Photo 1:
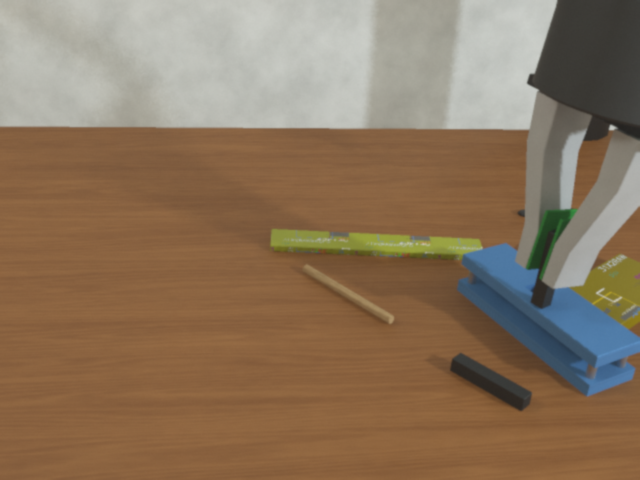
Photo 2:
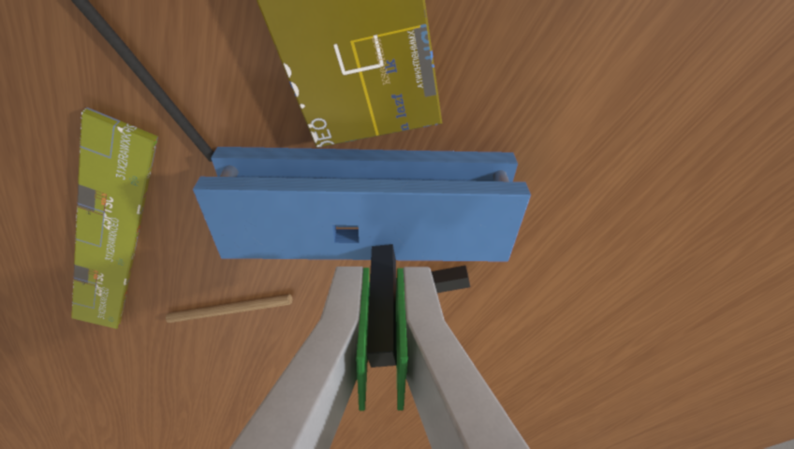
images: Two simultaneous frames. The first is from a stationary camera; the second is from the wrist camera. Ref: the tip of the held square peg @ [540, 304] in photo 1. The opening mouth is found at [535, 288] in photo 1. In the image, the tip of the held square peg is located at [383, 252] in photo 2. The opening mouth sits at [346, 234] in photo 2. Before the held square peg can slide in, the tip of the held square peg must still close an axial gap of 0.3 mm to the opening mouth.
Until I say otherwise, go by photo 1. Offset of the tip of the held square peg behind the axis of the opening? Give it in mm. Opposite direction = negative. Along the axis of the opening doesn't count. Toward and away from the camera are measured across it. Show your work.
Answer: Photo 1: leading end at [540, 304], opening at [535, 288]
Photo 2: leading end at [383, 252], opening at [346, 234]
Let g be the gap along the axis, d the offset away from photo 1's camera, and s the offset to the right in photo 1
s ≈ 4.3 mm
In photo 1 it looks -7.6 mm out along the axis: 0.86 g + 0.51 d = -7.6
In photo 2 it looks 5.0 mm out along the axis: 0.71 g - 0.46 d - 0.53 s = 5.0
Solving: g = 0.3 mm, d = -15.4 mm
So: -15.4
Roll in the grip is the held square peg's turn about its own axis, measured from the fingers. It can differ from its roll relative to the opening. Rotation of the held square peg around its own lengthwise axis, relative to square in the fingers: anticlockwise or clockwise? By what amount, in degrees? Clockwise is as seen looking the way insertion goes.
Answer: anticlockwise, 10°
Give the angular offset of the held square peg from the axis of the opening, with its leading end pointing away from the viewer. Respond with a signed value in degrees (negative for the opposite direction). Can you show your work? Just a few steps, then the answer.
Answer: If it were straight, the held square peg would be seen about 58° from end-on
It's seen about 61° from end-on
Its back end leans 61 - 58 = 3° away from the viewer, so its leading end points toward the viewer
So: -3
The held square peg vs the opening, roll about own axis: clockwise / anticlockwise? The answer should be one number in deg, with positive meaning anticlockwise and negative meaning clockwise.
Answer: 10
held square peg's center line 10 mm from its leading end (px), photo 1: [544, 288]
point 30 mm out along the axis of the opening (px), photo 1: [545, 241]
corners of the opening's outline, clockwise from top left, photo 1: [524, 286], [536, 282], [547, 290], [534, 294]
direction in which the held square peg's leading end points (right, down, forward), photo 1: [-0.10, 0.88, 0.47]
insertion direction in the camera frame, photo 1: [-0.06, 0.87, 0.49]
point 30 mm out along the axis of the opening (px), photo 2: [338, 305]
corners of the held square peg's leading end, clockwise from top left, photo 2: [371, 245], [392, 243], [395, 258], [375, 260]
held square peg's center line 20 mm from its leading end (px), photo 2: [383, 294]
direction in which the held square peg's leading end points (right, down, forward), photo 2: [-0.01, -0.65, 0.76]
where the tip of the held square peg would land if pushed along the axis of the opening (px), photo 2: [383, 251]
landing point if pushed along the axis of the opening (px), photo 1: [540, 304]
